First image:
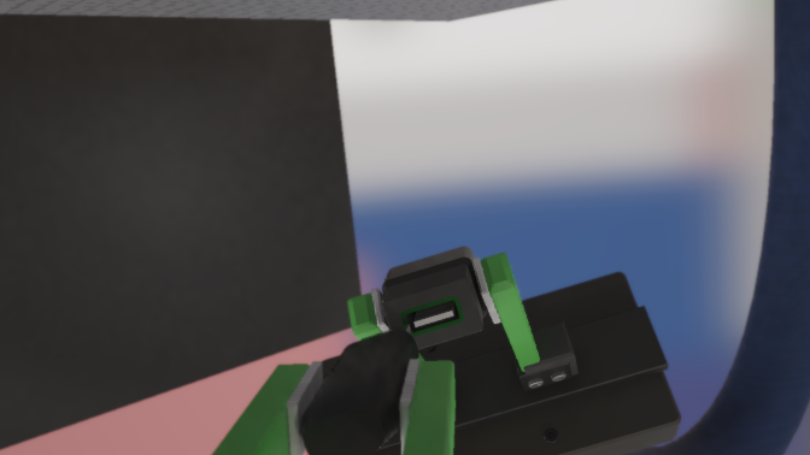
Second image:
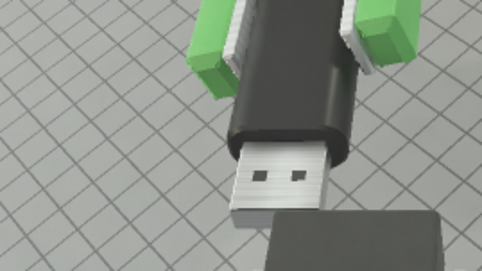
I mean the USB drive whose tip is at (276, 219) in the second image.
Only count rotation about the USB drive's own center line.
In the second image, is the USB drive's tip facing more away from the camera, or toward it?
toward

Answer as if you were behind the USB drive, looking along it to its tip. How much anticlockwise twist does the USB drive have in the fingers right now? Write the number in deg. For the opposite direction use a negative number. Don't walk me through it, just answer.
+17

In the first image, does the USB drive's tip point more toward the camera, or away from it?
away

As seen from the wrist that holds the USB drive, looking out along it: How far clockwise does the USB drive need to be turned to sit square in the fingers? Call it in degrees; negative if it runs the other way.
+17

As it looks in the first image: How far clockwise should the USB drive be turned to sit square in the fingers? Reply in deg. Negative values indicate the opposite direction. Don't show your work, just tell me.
+17

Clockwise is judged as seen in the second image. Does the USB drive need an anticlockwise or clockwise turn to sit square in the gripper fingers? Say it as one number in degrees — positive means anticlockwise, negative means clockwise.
+17
